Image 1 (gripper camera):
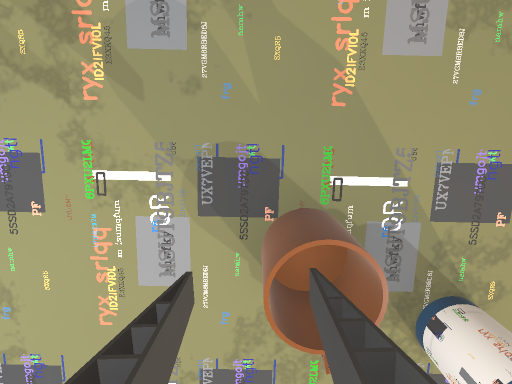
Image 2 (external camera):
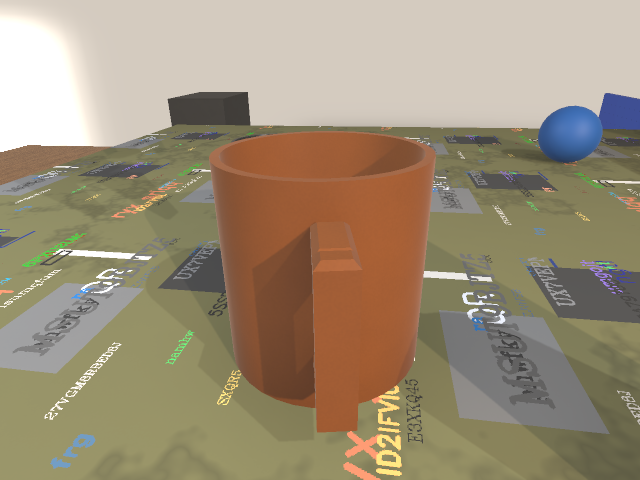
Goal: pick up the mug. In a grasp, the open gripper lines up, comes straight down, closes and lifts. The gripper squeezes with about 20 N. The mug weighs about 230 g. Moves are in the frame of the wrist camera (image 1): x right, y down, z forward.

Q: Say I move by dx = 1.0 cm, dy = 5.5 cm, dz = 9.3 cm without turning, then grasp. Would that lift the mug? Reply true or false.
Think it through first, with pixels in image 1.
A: Open fingertips: (230, 322) and (302, 320)
Their height above the table: 6.5 cm
Way in: a finger hits the mug at (310, 348).
Answer: false

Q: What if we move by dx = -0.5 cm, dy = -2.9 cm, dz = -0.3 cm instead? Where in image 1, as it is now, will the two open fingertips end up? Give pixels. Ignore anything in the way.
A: (182, 226) and (300, 222)

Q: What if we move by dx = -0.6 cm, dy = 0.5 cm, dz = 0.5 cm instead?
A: (183, 295) and (295, 292)

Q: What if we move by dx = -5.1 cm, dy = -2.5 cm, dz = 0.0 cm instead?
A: (85, 233) and (200, 229)

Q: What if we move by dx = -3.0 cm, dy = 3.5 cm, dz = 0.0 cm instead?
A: (128, 362) and (243, 359)
